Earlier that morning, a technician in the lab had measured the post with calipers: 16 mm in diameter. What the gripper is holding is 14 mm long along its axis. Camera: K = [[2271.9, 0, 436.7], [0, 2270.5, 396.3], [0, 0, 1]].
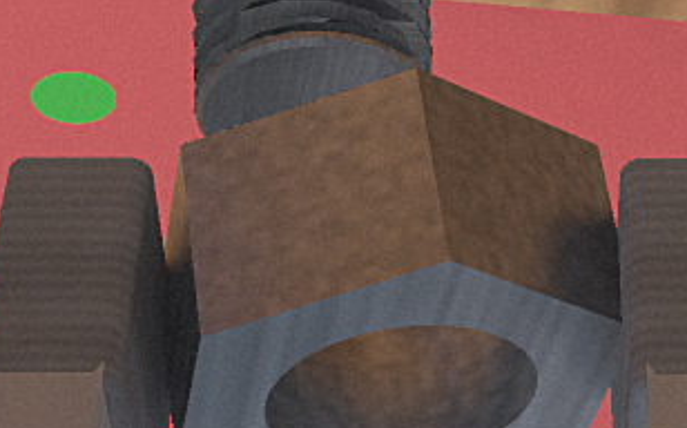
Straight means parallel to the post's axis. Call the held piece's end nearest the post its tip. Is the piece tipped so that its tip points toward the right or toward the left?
Its tip points toward the left.

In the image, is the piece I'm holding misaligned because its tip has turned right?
No

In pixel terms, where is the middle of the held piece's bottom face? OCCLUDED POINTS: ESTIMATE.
(372, 212)

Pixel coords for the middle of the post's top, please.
(314, 117)

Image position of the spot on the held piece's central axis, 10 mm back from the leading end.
(393, 347)

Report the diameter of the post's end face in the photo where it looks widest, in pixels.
225

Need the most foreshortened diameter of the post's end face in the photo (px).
135

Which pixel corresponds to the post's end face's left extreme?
(202, 120)

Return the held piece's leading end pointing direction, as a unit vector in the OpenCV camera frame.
[-0.14, -0.86, 0.49]

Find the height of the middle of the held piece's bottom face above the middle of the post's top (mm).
7.5

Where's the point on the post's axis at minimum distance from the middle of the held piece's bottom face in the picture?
(317, 214)

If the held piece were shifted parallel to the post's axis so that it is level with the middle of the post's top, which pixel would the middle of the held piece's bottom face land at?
(369, 115)

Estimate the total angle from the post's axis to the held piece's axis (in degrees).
5.5
